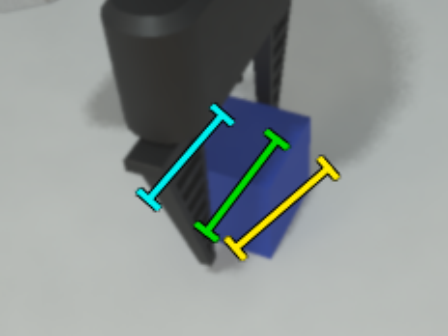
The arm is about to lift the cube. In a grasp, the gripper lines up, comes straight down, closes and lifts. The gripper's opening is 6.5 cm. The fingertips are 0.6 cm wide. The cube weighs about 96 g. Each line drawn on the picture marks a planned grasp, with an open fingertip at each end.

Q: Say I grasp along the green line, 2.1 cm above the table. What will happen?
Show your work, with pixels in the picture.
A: Open fingertips: [206, 231] and [276, 139]
Way in: clear.
The fingers overlap it by 2.6 cm from their tips.
Width at the pads: 4.7 cm
Once gripped, the pads press on it head-on.
Weight: about 96 g
Center of mass: [243, 174], 0.2 cm horizontally from the middle of where it's gripped
The pads can hold that.
Answer: It's held firmly, and lifts cleanly.
